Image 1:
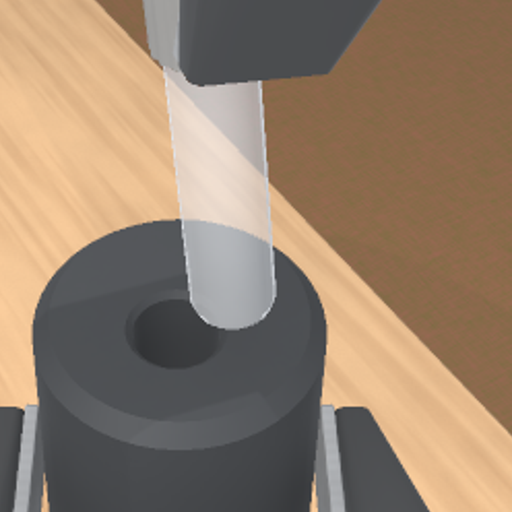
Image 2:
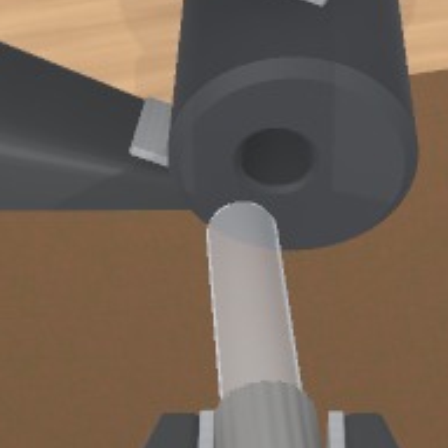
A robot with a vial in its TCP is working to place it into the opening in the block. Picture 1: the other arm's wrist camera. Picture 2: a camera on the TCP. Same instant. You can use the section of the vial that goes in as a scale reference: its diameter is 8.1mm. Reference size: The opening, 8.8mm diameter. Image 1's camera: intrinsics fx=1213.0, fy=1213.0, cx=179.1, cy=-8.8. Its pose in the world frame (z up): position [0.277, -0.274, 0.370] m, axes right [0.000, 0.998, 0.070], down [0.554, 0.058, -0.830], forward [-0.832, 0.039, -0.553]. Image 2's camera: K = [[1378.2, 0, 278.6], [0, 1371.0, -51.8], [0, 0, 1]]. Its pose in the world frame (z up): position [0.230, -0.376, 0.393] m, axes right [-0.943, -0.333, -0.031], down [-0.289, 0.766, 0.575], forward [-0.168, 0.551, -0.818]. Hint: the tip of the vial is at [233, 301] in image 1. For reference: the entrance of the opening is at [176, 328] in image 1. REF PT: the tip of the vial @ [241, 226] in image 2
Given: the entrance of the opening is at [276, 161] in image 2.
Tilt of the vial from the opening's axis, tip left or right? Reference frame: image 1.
right

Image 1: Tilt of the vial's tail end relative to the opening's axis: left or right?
left

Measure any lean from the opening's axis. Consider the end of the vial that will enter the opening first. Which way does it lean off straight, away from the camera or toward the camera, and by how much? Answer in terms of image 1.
Toward the camera, 4°

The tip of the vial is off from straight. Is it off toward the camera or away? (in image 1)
toward

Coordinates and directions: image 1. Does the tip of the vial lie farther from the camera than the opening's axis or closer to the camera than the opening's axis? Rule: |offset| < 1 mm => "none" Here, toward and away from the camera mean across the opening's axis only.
closer

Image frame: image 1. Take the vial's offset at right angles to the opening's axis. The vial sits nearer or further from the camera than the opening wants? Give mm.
Nearer, 2.2 mm.

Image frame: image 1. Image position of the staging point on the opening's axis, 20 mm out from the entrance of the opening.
[176, 175]

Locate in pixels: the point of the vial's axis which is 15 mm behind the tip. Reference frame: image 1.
[221, 173]

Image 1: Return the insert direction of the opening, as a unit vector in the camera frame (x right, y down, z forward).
[0.00, 0.84, 0.55]

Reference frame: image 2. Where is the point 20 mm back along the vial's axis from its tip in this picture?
[256, 353]

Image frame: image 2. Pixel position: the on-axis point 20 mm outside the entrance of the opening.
[276, 286]

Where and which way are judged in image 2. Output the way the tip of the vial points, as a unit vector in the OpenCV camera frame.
[-0.10, -0.47, 0.88]

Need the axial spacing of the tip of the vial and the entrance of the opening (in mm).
6.4

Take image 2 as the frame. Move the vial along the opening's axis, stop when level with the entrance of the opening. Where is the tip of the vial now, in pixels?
[242, 189]

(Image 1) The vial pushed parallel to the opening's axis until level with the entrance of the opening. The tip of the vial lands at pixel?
[231, 347]

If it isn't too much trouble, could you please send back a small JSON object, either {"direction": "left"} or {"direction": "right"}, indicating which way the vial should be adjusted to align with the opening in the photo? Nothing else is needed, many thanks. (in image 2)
{"direction": "right"}

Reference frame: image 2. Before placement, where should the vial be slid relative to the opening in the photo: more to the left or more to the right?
It should be slid more to the right.

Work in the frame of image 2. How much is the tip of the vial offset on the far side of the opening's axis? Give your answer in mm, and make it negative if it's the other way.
4.4

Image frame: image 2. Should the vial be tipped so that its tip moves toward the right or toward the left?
Its tip should move toward the right.

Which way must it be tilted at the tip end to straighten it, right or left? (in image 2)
right
